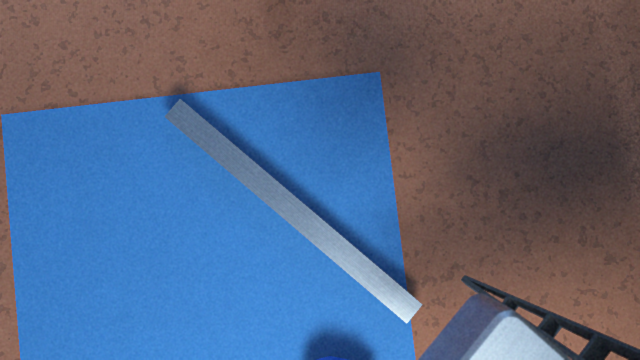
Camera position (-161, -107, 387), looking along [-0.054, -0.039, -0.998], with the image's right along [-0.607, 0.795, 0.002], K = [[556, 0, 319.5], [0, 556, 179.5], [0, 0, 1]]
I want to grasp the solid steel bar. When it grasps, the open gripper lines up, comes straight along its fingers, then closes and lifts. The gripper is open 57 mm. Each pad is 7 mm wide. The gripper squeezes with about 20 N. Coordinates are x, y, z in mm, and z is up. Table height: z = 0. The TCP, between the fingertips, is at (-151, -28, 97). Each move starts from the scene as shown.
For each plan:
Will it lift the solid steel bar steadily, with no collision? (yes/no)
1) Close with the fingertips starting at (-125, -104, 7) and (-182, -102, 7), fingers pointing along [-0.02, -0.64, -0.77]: yes
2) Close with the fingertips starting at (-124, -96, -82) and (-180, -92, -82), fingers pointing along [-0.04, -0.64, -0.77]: no
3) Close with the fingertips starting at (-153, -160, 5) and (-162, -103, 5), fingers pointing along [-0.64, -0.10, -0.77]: no
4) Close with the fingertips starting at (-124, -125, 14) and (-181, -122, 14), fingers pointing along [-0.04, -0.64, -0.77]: yes
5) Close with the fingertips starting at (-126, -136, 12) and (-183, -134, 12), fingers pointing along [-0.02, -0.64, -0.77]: yes
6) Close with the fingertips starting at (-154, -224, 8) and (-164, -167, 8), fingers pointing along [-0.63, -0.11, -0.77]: no
